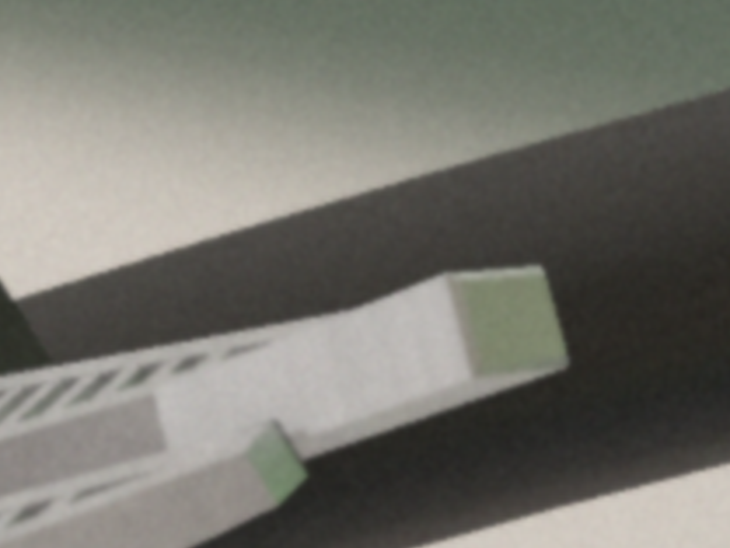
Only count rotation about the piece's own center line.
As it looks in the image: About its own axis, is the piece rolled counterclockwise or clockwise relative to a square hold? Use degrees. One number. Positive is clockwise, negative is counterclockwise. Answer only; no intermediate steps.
26
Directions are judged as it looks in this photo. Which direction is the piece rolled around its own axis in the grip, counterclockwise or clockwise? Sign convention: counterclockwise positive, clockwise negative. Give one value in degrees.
-26
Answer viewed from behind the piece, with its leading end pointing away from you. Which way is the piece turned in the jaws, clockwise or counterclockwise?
counterclockwise
